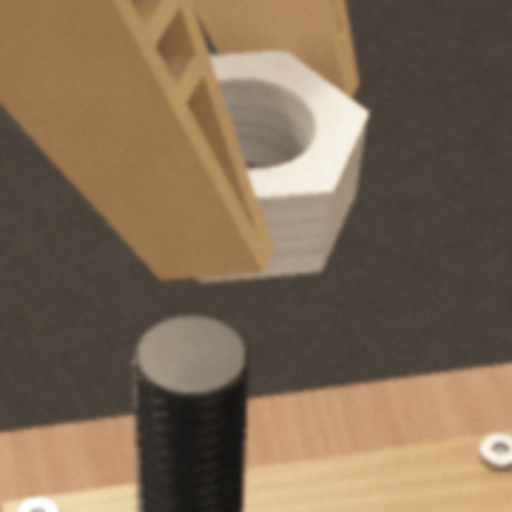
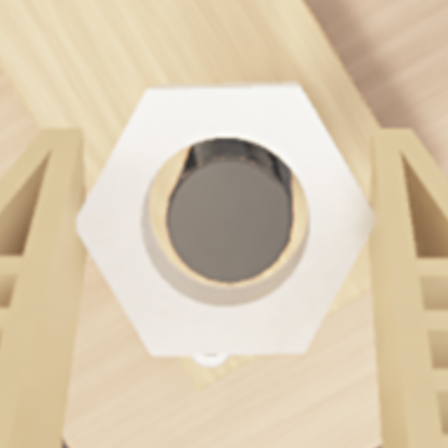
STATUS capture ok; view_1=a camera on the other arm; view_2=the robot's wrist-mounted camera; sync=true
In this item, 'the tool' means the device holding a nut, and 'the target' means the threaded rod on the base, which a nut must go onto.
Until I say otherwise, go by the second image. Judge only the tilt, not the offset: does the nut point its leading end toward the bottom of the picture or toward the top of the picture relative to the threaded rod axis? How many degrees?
3° down
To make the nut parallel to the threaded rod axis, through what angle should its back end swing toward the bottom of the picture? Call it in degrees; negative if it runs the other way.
3
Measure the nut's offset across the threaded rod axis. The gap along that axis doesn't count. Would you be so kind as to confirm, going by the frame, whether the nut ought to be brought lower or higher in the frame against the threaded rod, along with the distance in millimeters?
Lower, 6.5 mm
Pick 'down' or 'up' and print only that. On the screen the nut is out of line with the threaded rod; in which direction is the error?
up
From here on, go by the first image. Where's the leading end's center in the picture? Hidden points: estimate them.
(239, 206)
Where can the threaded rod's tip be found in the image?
(191, 353)
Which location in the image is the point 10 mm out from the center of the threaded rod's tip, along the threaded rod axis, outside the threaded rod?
(192, 300)
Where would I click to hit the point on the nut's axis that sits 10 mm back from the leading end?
(246, 145)
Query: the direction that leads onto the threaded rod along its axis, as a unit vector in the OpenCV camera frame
[-0.01, 0.67, 0.74]
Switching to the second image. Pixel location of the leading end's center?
(228, 206)
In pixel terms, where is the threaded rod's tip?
(228, 221)
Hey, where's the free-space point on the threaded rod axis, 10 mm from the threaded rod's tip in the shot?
(226, 236)
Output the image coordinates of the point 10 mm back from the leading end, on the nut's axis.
(226, 217)
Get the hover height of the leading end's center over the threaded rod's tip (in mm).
29.3
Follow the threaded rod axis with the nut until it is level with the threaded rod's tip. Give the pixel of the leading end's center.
(236, 167)
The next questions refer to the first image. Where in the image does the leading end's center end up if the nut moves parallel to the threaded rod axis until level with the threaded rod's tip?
(234, 370)
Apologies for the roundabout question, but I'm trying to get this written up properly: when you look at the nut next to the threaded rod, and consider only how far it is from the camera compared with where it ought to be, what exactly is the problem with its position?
It's too close to the camera
